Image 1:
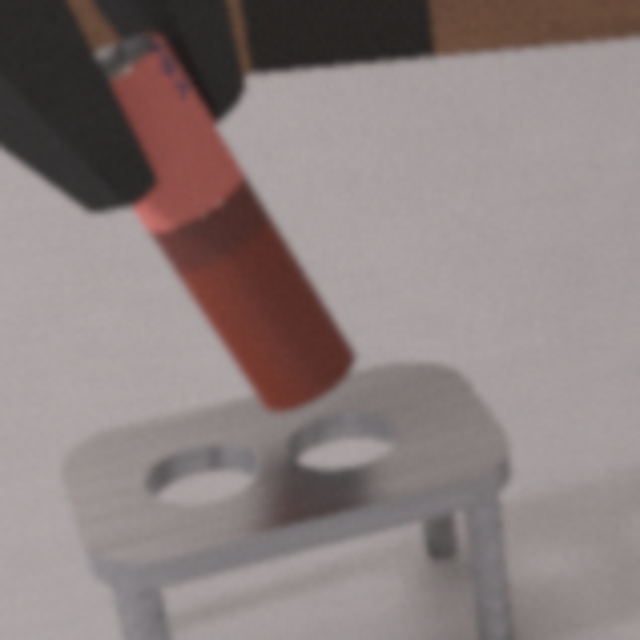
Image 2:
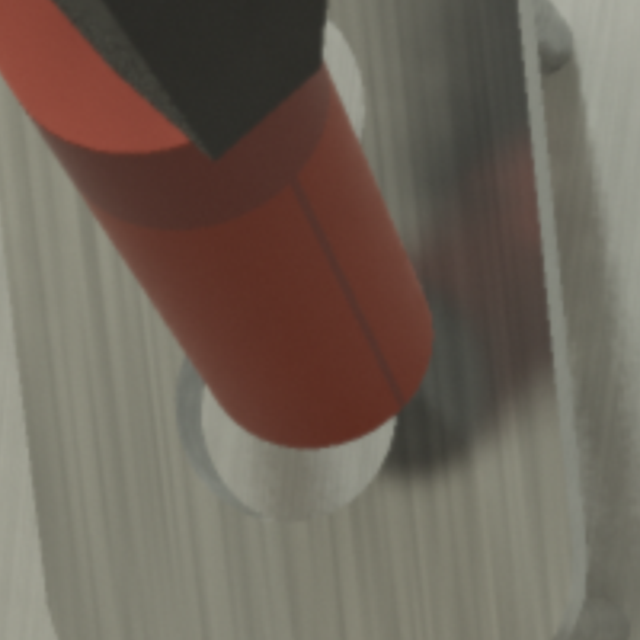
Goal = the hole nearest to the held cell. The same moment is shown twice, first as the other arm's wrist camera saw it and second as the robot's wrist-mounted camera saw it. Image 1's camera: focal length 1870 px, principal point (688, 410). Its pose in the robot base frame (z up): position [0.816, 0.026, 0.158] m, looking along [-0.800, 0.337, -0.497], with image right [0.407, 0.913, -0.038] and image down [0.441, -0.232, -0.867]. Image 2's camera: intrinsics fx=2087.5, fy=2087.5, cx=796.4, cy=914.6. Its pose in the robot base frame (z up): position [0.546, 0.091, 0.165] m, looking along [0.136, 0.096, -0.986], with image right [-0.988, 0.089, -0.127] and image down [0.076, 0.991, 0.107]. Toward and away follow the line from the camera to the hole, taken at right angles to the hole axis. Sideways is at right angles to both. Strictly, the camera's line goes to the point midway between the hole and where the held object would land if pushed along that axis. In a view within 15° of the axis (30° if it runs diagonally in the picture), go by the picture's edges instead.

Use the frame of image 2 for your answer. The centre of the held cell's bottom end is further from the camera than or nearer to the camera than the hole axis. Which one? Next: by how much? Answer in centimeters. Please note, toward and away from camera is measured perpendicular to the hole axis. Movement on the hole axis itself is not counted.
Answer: 0.37 cm nearer
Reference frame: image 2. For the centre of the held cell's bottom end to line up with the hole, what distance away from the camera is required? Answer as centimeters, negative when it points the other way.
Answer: 0.37
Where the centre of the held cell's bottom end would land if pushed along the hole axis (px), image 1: (317, 425)
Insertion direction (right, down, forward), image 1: [0.04, 0.87, 0.50]
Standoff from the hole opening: 0.71 cm
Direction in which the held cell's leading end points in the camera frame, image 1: [0.39, 0.77, 0.51]
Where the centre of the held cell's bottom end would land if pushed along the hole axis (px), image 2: (358, 364)
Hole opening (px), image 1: (342, 439)
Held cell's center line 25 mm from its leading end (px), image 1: (214, 230)
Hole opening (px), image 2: (284, 406)
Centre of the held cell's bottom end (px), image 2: (320, 346)
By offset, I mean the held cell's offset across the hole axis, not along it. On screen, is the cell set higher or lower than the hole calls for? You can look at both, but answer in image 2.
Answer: higher
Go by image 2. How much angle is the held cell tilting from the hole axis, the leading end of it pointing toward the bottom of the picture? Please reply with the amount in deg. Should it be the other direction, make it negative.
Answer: 21
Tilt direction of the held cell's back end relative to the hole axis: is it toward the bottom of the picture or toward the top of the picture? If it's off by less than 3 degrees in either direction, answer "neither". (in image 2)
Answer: Up
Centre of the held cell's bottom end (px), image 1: (310, 380)
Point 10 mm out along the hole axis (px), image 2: (224, 384)
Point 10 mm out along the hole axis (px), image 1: (332, 374)
